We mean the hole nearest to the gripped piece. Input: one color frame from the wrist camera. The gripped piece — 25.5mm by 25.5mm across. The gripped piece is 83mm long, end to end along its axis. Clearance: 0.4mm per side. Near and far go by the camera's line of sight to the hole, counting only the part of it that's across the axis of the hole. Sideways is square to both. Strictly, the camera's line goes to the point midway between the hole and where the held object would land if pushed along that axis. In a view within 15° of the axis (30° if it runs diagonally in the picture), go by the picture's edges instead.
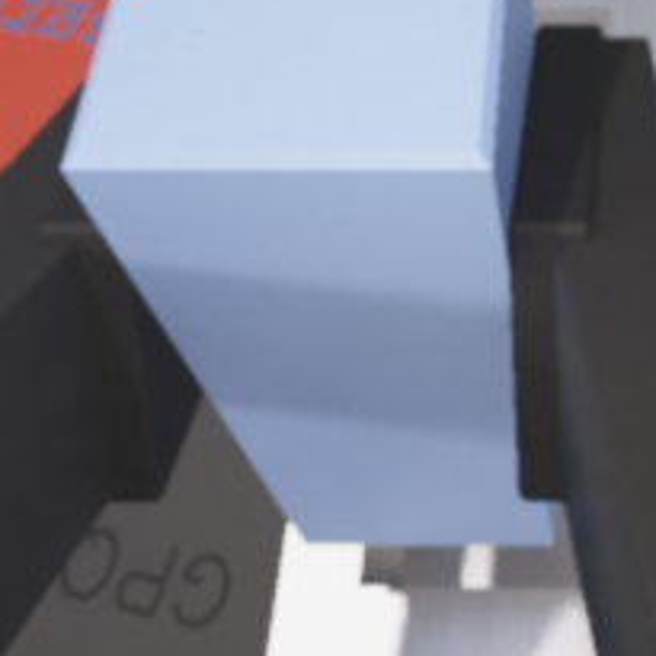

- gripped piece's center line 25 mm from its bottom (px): [414, 330]

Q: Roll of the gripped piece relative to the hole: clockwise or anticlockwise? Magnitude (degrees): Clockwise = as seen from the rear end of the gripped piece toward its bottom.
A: 0 deg
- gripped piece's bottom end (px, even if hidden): [441, 419]

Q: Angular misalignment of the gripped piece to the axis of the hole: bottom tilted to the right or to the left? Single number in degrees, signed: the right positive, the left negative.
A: -1

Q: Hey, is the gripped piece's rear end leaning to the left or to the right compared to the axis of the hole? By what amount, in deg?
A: 1 deg right
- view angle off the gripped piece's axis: 20 deg
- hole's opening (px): [482, 464]
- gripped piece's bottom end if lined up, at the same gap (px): [466, 418]
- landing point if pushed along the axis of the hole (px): [458, 466]

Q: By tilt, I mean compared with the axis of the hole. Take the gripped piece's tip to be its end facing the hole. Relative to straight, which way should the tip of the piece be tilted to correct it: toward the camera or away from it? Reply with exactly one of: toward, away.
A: away
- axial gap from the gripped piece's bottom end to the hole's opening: 18.4 mm
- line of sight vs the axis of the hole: 16 deg
